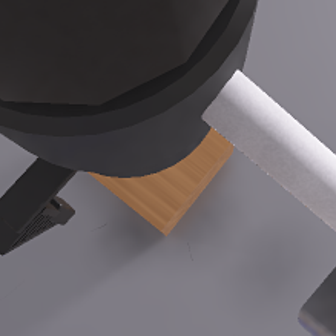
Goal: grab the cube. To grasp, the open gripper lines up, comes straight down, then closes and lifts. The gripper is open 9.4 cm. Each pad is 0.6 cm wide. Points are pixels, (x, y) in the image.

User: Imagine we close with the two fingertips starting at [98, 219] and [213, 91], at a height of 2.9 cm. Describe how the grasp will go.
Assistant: It's held firmly, and lifts cleanly.
